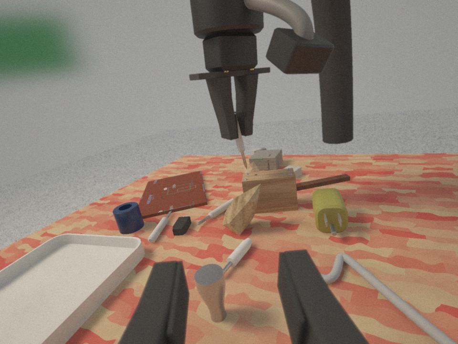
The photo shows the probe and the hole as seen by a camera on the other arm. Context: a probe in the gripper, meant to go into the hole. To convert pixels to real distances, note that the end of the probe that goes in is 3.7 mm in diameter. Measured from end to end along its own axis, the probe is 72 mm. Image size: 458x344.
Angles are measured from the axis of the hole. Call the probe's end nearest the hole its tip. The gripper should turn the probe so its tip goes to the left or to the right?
So the tip goes to the left.

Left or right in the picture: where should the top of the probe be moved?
Right

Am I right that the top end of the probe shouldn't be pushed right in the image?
No

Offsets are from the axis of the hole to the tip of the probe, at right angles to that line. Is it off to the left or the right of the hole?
left

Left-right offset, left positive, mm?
10.8 mm
